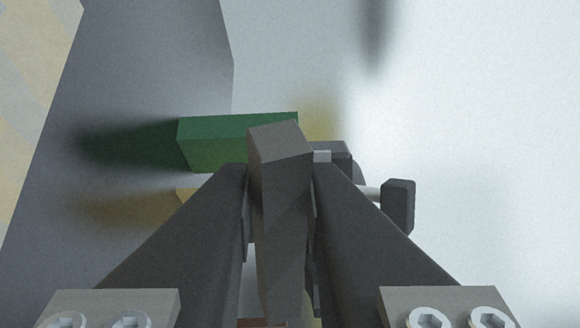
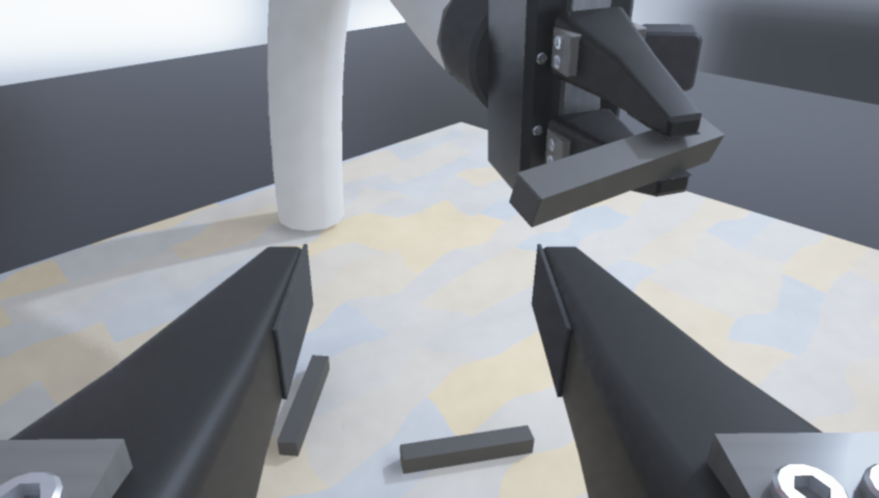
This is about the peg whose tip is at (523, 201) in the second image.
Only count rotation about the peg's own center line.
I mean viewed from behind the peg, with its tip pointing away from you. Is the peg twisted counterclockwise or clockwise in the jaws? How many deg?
18.6° counterclockwise
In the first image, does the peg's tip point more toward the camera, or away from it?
away
